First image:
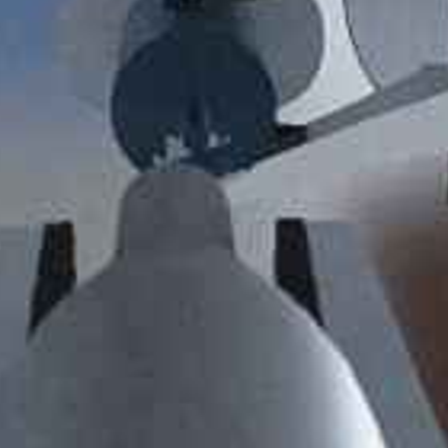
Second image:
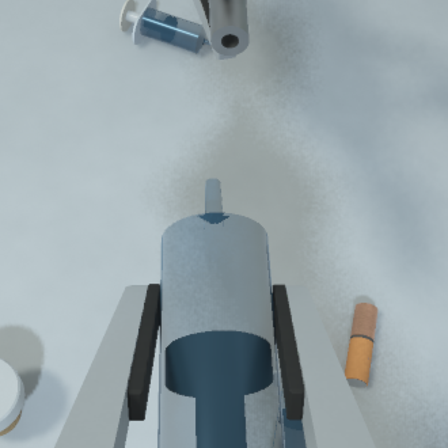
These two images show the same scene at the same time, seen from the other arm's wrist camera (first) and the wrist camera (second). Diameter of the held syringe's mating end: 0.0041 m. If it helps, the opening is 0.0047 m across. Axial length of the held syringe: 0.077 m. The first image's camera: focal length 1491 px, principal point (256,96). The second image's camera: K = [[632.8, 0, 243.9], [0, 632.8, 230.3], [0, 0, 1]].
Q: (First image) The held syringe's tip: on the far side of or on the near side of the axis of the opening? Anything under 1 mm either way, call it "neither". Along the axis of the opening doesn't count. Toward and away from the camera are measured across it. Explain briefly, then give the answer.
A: The first image: tip at (195,140), opening at (174,215)
The second image: tip at (212,182), opening at (230,41)
Let g be the gap along the axis, d the offset away from the first image's camera, and s the offset to the right in the first image
s ≈ 2.5 mm
In the first image it looks 9.0 mm out along the axis: 0.31 g - 0.95 d + 0.03 s = 9.0
In the second image it looks 29.0 mm out along the axis: 0.67 g - 0.07 d - 0.74 s = 29.0
Solving: g = 46.7 mm, d = 5.8 mm
Final answer: far side
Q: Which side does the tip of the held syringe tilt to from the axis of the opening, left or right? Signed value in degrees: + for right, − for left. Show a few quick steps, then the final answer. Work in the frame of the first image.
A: Tip at (195,140)
50 mm back along its center line: (190,55)
If it were straight, that would be at (190,55)
The difference has a component of 0.0 px left
At about 6.55 px/mm, that's 0.0 / 6.55 = 0.0 mm
Its tail end leans asin(0.0 / 50) = 0° that way
Final answer: 0
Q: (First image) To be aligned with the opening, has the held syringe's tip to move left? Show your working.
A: Tip at (195,140), opening at (174,215)
Gap along the axis ≈ 46.5 mm
Pushed straight in, it lands at (204,275)
Its miss has a component of 27.7 px right
Scale that way ≈ 11.19 px/mm
Offset = 27.7 / 11.19 = 2.5 mm
Final answer: yes
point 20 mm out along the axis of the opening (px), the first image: (174,155)
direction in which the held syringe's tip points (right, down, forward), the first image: [0.06, 0.23, -0.97]
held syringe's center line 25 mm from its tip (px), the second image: (216,286)
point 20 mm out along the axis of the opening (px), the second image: (233,99)
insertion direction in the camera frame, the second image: [-0.05, -0.85, 0.52]
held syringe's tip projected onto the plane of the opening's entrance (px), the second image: (208,33)
